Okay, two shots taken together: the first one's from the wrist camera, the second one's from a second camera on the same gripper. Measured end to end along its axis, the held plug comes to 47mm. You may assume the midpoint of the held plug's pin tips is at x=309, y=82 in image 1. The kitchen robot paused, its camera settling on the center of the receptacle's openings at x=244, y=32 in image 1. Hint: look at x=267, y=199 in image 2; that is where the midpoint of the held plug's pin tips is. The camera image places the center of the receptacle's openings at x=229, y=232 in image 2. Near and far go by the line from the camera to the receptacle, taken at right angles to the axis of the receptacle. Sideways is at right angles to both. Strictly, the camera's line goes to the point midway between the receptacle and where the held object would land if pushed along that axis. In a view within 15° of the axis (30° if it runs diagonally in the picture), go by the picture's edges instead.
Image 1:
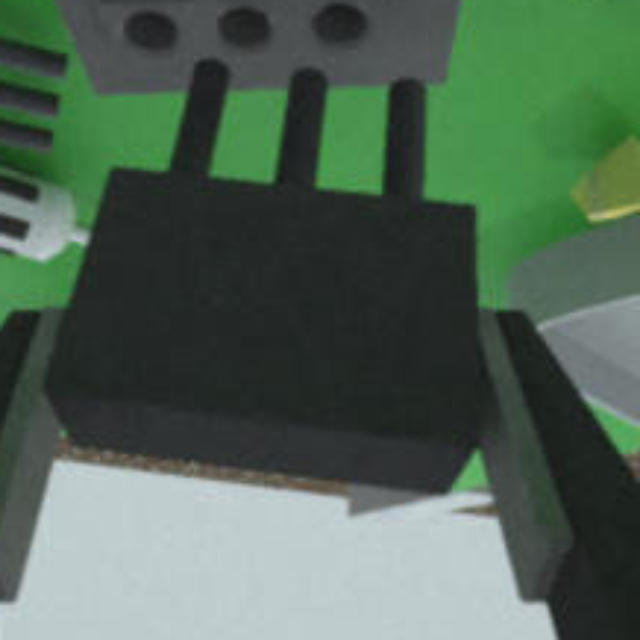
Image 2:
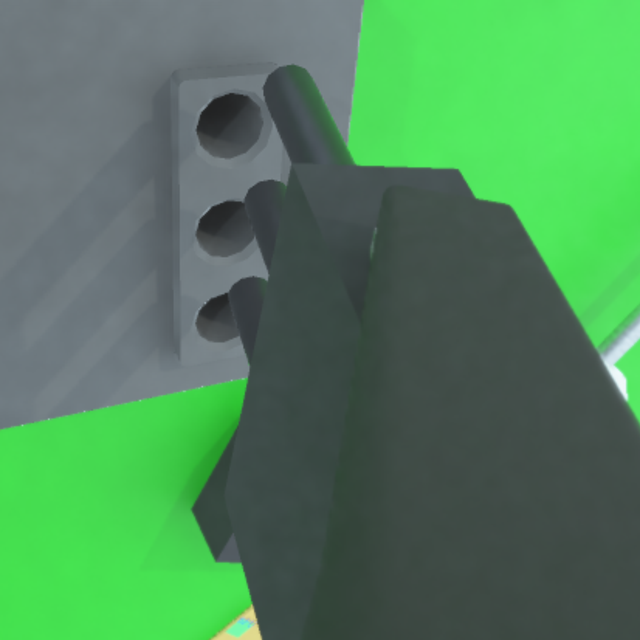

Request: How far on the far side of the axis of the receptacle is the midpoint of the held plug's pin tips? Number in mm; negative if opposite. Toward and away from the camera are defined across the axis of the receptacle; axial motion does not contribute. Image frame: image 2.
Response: -6.5

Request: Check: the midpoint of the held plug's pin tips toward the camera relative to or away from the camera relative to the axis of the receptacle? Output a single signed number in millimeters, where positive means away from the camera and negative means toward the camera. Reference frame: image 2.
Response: -6.5

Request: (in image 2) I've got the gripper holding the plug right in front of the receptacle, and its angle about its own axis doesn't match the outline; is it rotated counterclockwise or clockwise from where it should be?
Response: It's rotated 5° clockwise from where it should be.

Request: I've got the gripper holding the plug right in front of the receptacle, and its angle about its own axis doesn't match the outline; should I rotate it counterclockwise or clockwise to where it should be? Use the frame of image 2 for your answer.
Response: Rotate it 5° counterclockwise.

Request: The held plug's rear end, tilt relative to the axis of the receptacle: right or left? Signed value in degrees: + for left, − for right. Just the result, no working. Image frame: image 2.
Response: 10

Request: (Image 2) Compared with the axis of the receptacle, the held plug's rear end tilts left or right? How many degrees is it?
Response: left, 10°

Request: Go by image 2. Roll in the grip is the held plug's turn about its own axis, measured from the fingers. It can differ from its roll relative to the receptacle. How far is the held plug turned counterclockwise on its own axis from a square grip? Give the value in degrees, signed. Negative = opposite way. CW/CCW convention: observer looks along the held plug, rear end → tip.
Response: 0

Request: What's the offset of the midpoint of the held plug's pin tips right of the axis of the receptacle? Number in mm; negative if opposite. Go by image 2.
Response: 5.2

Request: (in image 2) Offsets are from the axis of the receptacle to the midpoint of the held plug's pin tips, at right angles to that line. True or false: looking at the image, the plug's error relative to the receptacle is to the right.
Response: True
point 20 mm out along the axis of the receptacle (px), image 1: x=237, y=165
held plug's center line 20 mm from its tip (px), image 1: x=290, y=211
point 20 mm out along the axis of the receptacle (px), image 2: x=302, y=342
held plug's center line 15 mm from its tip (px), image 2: x=306, y=299
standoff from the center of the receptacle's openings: 7.6 mm
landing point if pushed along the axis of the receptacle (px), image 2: x=240, y=163
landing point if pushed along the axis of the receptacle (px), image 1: x=309, y=34

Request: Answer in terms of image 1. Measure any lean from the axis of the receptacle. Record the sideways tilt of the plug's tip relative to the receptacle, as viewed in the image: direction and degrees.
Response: Right, 6°

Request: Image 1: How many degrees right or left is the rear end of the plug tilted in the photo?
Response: 6° left.
